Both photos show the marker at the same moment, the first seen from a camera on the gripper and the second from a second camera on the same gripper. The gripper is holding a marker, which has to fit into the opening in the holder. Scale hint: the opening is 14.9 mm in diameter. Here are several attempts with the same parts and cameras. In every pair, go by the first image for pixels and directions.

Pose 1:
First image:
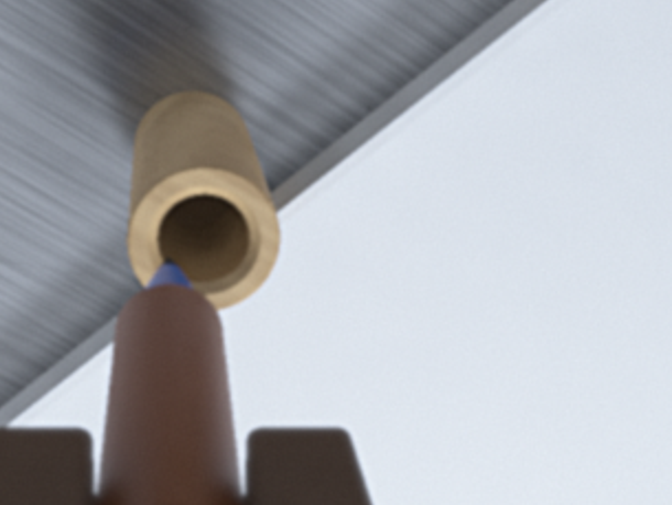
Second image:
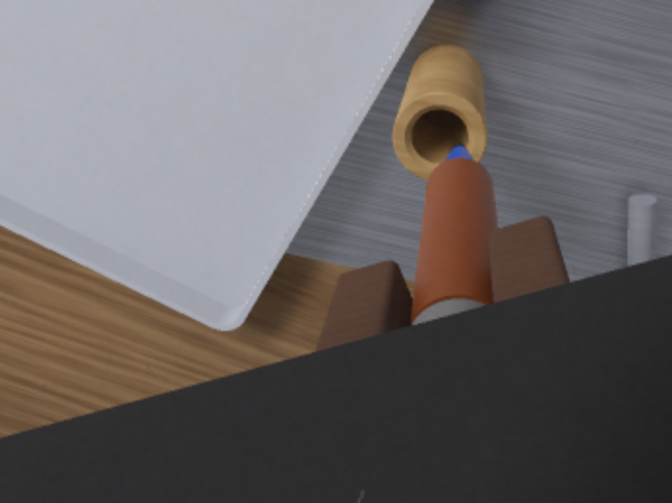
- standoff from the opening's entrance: 0.009 m

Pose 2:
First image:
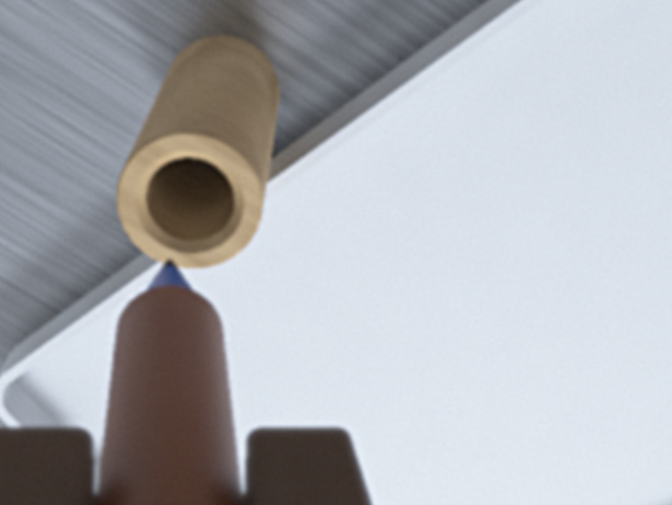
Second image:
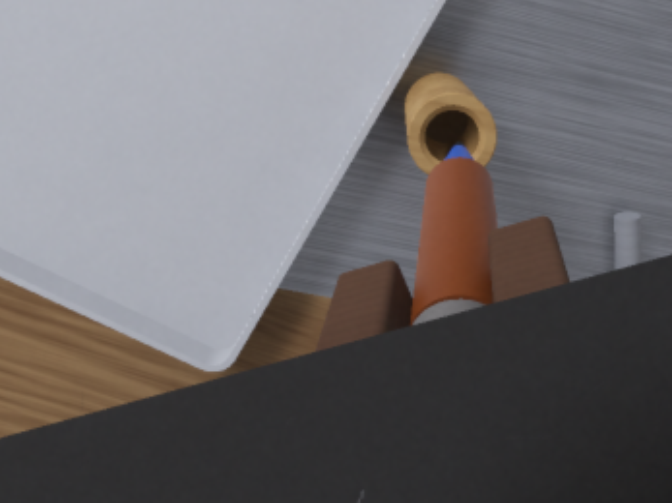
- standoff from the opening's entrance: 0.019 m

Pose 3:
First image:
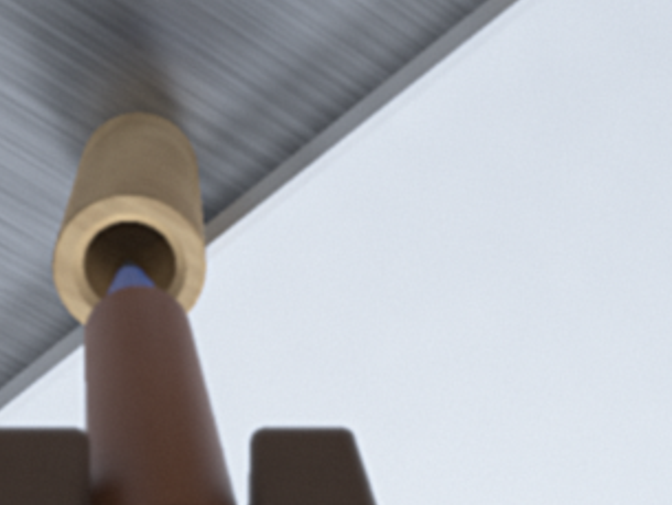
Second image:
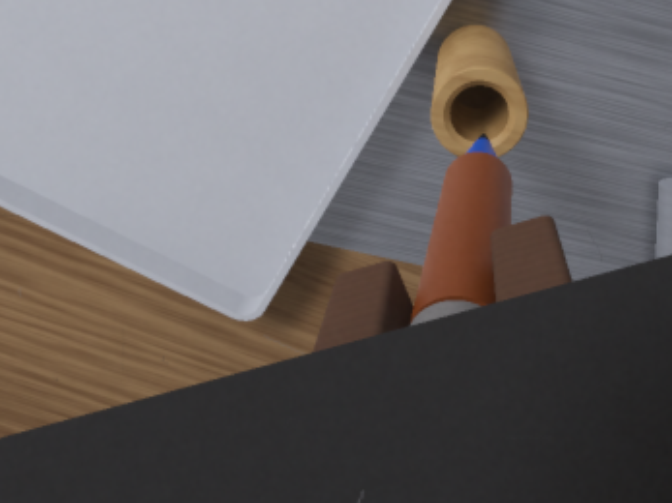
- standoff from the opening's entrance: 0.007 m

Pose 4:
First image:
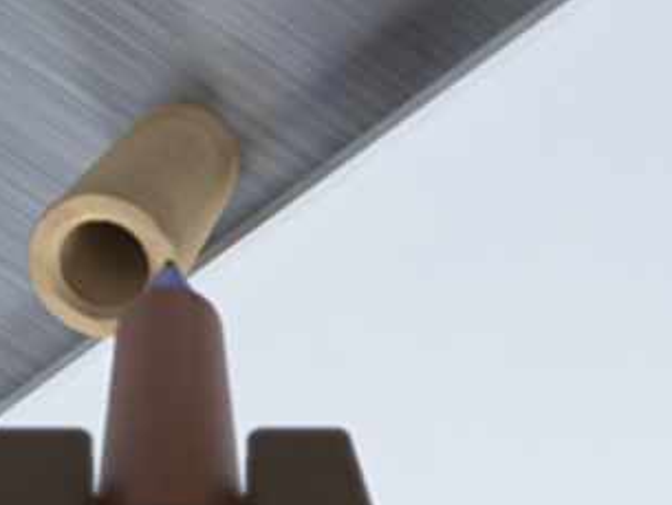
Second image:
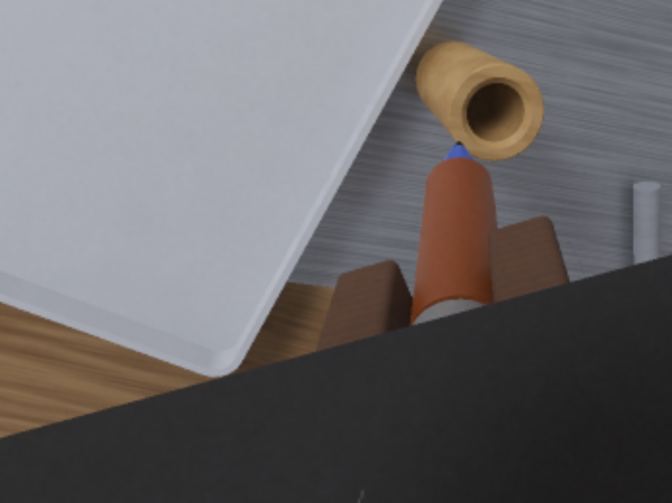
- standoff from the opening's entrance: 0.003 m

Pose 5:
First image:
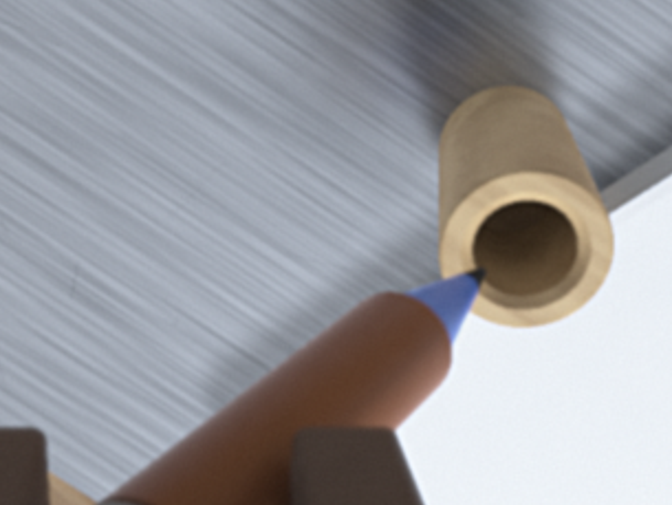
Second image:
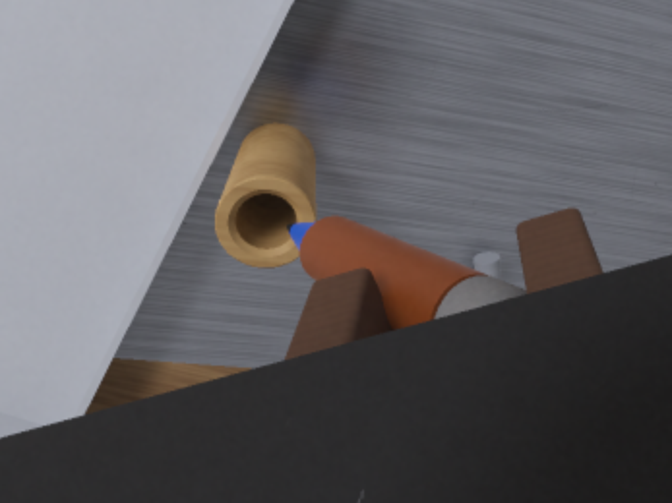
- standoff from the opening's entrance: 0.009 m

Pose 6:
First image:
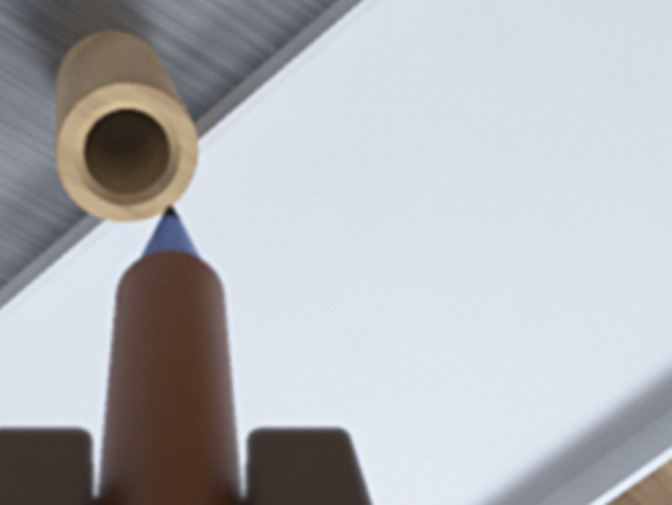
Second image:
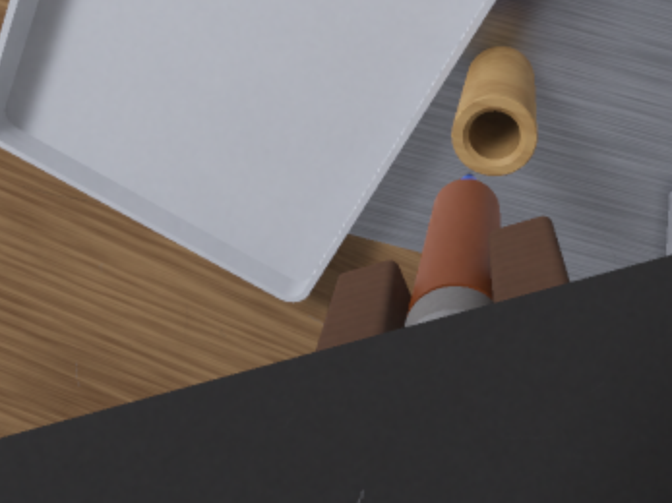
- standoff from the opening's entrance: 0.027 m
